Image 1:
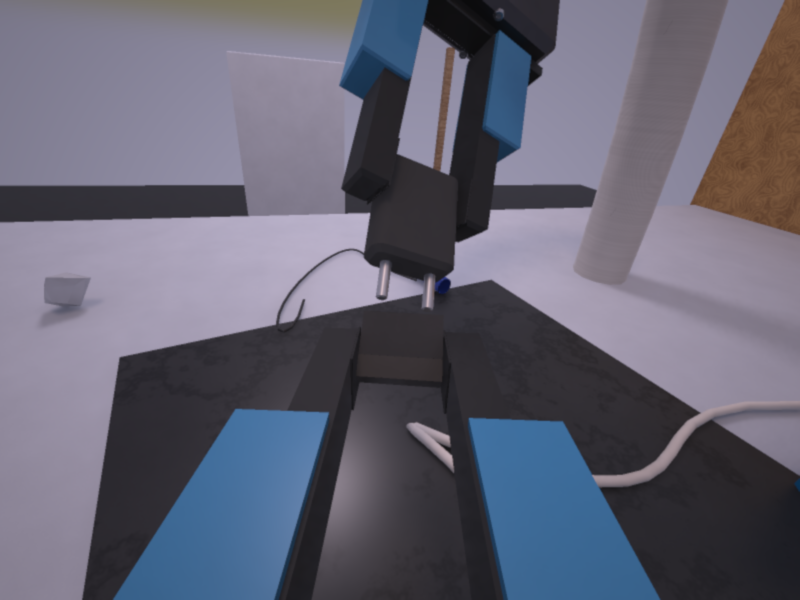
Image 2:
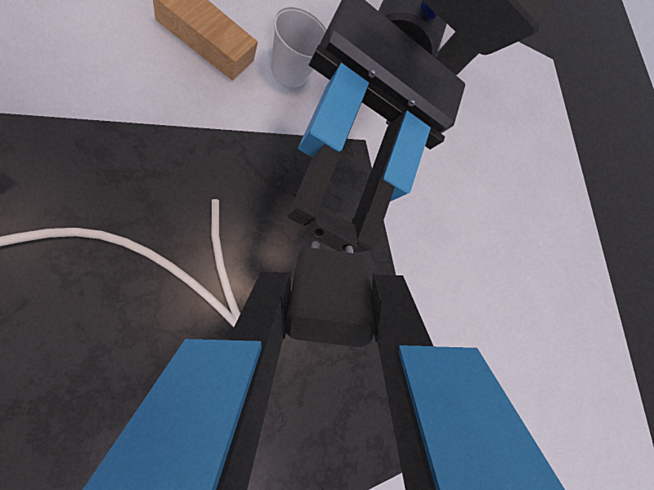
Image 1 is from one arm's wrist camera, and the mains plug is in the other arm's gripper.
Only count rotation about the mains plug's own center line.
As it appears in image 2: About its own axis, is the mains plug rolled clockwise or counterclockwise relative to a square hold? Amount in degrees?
clockwise, 7 degrees
